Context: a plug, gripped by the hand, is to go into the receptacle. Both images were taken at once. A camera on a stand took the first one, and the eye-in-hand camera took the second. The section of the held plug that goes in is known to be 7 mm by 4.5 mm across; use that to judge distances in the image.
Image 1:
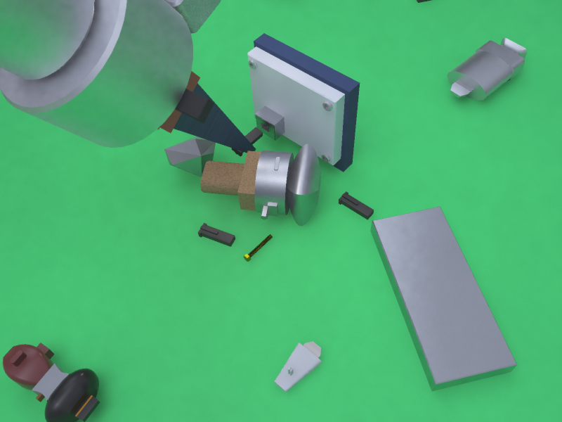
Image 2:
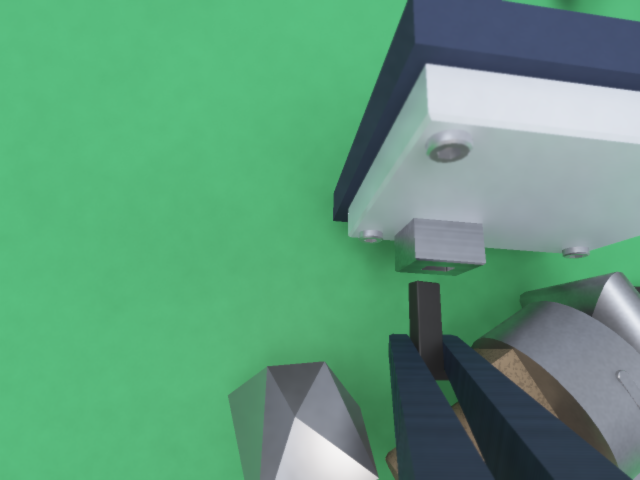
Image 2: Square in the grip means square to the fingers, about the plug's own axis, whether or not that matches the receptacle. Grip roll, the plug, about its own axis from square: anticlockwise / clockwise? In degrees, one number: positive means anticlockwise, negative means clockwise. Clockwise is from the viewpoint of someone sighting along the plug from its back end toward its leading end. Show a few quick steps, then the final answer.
Across its leading end, its midline runs from (412, 281) to (435, 284)
Square in the fingers, that would run from (410, 282) to (437, 283)
So it's rolled about 19° clockwise
Final answer: -19
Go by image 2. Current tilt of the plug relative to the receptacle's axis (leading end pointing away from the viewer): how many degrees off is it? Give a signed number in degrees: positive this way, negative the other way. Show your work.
If it were straight, the plug would be seen about 80° from end-on
It's seen about 80° from end-on
Its back end leans 80 - 80 = 0°
Final answer: 0
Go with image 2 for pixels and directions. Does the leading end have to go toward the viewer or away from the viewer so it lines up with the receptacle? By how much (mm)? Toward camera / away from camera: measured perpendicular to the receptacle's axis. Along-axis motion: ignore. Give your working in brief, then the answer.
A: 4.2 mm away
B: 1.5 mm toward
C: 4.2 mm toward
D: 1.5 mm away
Image 2: leading end at (423, 282), receptacle at (437, 268)
Image 1: leading end at (259, 131), receptacle at (265, 127)
Let g be the gap along the axis, d the offset away from image 2's camera, and s the offset to the right in image 2
s ≈ -3.6 mm
In image 2 it looks 3.6 mm out along the axis: 0.98 g + 0.21 d = 3.6
In image 1 it looks -0.6 mm across the axis (down is positive): 0.85 d + 0.52 s = -0.6
Solving: g = 3.4 mm, d = 1.5 mm
Final answer: B
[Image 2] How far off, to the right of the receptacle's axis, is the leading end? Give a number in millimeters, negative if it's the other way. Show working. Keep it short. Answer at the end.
Leading end at (423, 282), receptacle at (437, 268)
Gap along the axis ≈ 3.4 mm
Pushed straight in, it lands at (423, 270)
Its miss has a component of 14.5 px to the left
Scale that way ≈ 3.97 px/mm
Offset = 14.5 / 3.97 = 3.7 mm
Final answer: -3.7
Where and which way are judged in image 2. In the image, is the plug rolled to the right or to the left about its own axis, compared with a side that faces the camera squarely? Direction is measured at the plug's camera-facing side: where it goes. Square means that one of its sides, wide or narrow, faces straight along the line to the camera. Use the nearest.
Right
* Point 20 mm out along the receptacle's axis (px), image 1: (245, 144)
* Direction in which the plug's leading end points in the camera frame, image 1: [0.66, -0.63, 0.41]
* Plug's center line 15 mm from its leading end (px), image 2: (426, 342)
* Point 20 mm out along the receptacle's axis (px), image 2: (441, 349)
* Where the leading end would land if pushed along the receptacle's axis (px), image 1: (262, 128)
